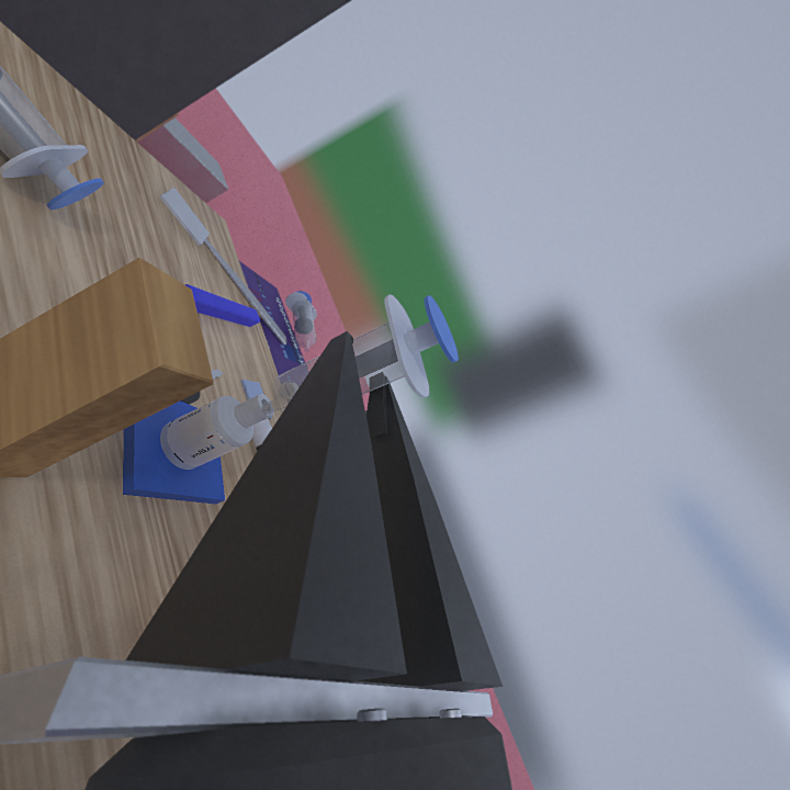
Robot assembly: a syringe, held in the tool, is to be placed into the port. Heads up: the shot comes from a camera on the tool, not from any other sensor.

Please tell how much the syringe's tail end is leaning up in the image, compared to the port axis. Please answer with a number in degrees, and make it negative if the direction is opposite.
-1

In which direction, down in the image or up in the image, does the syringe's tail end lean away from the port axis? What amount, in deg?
Down, 1 degree

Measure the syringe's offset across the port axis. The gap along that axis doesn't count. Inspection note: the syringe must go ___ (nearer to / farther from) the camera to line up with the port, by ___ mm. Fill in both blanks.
Farther from, 4 mm

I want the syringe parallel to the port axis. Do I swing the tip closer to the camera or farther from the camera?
Closer

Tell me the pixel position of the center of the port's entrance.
(266, 405)

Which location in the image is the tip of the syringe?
(265, 409)

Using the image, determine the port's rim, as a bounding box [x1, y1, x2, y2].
[261, 398, 270, 411]

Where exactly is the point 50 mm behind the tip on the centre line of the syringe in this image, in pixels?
(355, 368)

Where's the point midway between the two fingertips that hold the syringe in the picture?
(361, 358)

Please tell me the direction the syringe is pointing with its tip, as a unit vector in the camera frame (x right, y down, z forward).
[-0.87, 0.36, 0.34]

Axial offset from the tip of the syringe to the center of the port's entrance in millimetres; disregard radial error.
1 mm

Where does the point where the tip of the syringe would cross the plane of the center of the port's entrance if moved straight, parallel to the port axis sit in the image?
(264, 410)

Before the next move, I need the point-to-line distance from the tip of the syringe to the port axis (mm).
4 mm
